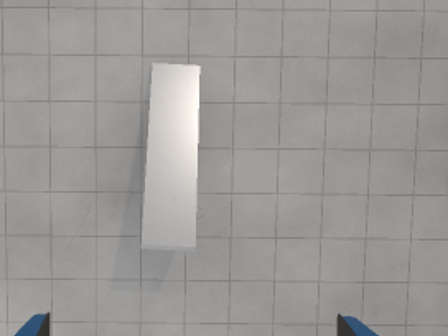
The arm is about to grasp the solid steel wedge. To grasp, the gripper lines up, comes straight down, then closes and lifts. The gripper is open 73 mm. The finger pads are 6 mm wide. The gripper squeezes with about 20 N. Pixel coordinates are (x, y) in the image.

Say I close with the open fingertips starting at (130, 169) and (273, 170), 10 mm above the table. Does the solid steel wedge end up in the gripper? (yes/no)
yes
